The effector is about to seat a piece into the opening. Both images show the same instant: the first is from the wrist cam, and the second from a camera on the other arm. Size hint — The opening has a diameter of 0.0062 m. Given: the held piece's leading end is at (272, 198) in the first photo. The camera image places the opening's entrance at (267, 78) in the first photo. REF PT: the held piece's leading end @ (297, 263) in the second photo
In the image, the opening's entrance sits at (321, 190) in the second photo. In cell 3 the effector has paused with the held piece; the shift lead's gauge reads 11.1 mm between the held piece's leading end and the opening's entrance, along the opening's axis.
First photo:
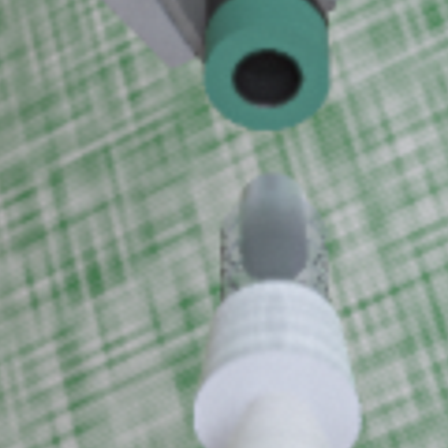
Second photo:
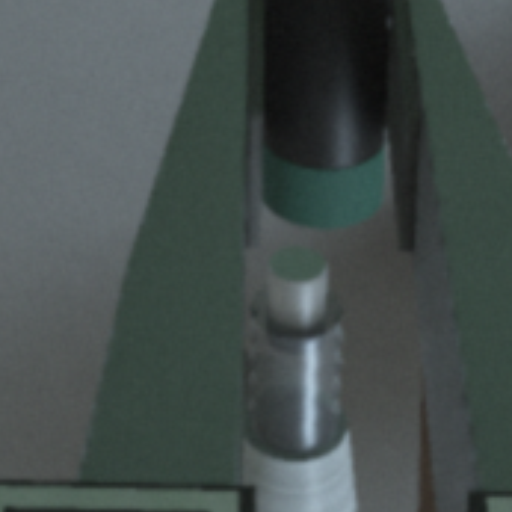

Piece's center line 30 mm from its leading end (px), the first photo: (277, 442)
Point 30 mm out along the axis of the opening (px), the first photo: (271, 294)
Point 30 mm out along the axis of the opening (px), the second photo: (314, 467)
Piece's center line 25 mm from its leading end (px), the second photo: (292, 484)
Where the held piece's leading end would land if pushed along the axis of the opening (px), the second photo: (299, 161)
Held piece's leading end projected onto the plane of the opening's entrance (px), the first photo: (270, 124)

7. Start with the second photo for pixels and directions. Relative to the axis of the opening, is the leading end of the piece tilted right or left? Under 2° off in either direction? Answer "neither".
neither

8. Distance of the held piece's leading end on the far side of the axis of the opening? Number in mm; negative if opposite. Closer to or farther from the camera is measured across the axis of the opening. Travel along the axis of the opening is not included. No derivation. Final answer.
5

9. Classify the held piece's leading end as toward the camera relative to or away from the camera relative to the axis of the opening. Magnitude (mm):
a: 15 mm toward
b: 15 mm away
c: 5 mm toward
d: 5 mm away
d

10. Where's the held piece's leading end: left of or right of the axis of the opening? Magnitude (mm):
Left, 2 mm

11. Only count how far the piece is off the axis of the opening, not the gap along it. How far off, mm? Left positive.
2 mm

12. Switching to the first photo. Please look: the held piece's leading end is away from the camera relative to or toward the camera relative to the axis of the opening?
Away

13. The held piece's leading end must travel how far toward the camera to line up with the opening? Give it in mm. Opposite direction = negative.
5
